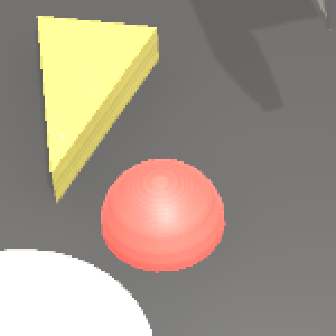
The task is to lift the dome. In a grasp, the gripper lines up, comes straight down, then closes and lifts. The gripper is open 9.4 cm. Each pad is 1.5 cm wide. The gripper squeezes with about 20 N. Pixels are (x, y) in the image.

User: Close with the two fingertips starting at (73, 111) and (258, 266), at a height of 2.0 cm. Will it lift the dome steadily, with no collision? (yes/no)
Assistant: no
